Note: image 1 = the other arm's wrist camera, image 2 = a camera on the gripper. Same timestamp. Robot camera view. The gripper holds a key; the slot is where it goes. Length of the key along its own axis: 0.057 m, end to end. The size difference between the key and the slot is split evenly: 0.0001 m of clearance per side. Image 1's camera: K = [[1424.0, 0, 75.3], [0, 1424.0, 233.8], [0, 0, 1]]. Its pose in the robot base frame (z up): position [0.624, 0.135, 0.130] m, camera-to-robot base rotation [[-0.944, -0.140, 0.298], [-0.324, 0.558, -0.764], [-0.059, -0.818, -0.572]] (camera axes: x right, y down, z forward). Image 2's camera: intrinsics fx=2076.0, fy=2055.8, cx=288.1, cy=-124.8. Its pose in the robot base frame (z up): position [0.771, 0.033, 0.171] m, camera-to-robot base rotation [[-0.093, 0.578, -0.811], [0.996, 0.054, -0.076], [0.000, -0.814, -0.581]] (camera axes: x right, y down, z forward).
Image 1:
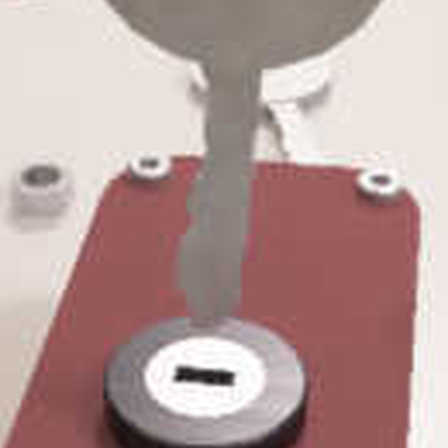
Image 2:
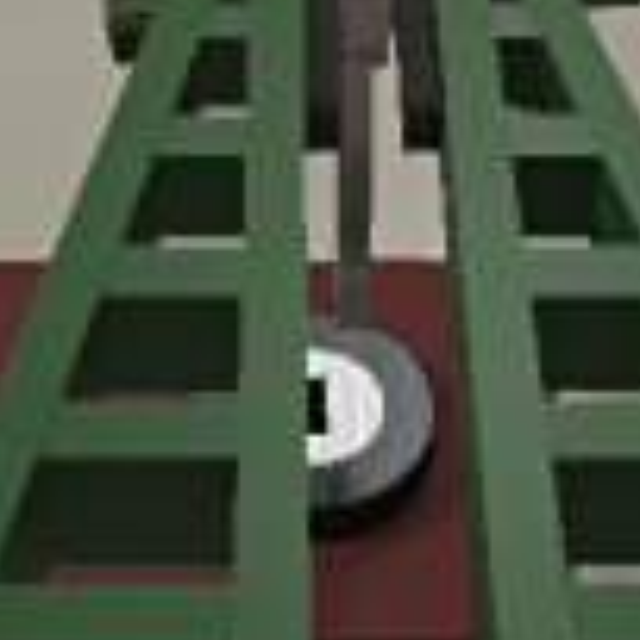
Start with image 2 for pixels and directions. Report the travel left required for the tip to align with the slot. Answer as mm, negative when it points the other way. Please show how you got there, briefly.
Tip at (352, 320), slot at (310, 405)
Gap along the axis ≈ 10.1 mm
Pushed straight in, it lands at (350, 400)
Its miss has a component of 39.6 px right
Scale that way ≈ 11.73 px/mm
Offset = 39.6 / 11.73 = 3.4 mm
Answer: 3.4

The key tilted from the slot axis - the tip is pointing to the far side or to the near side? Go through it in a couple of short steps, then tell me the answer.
Tip at (352, 320)
30 mm back along its center line: (357, 25)
If it were straight, that would be at (359, 44)
The difference has a component of 19.4 px to the far side
At about 8.54 px/mm, that's 19.4 / 8.54 = 2.3 mm
Its rear end leans asin(2.3 / 30) = 4° that way, so its tip points to the near side
Answer: near side

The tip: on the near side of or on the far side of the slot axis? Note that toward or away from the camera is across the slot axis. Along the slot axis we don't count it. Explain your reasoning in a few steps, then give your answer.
Image 2: tip at (352, 320), slot at (310, 405)
Image 1: tip at (203, 321), slot at (204, 376)
Let g be the gap along the axis, d the offset away from image 2's camera, and s the offset to the right in image 2
s ≈ 3.4 mm
In image 2 it looks 7.0 mm out along the axis: 0.64 g + 0.77 d - 0.01 s = 7.0
In image 1 it looks 5.4 mm out along the axis: 0.76 g - 0.13 d - 0.64 s = 5.4
Solving: g = 10.1 mm, d = 0.7 mm
Answer: far side
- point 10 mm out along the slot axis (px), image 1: (204, 301)
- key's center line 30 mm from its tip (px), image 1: (227, 55)
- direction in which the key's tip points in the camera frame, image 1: [-0.02, 0.81, 0.59]
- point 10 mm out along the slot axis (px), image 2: (311, 325)
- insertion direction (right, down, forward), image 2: [0.00, 0.81, 0.58]
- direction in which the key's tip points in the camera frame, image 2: [0.00, 0.86, 0.52]
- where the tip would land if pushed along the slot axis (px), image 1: (204, 398)

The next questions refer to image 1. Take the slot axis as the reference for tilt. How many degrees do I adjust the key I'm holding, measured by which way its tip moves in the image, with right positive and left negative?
4°

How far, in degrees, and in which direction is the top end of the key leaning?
4° to the right
